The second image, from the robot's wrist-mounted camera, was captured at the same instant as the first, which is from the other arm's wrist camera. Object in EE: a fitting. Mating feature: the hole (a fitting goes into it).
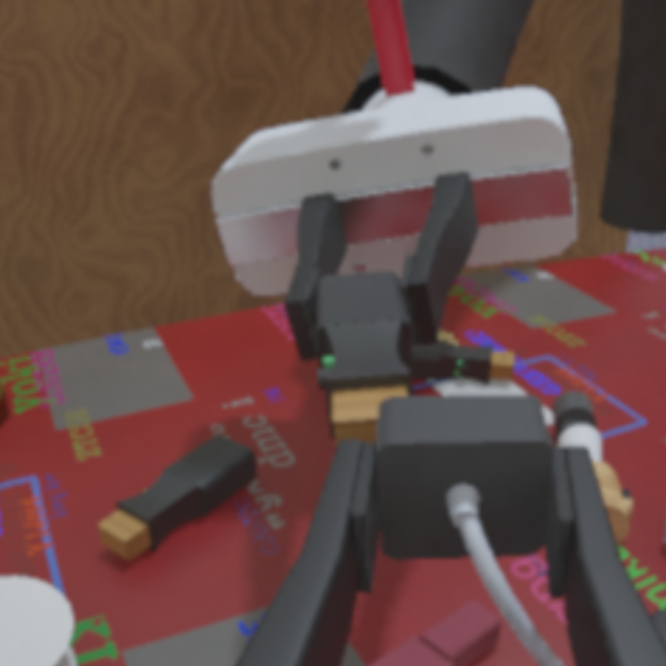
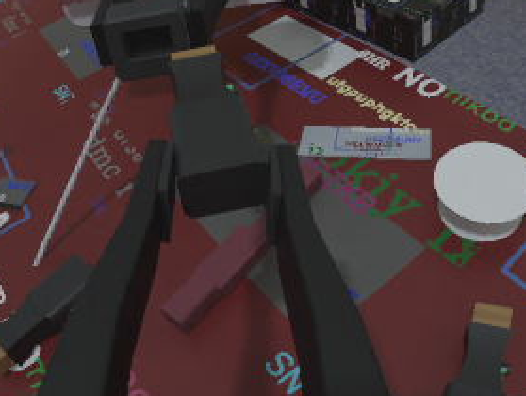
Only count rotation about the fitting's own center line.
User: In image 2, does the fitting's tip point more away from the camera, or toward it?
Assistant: Away

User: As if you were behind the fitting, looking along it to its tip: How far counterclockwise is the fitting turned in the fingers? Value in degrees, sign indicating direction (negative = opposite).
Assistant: 9
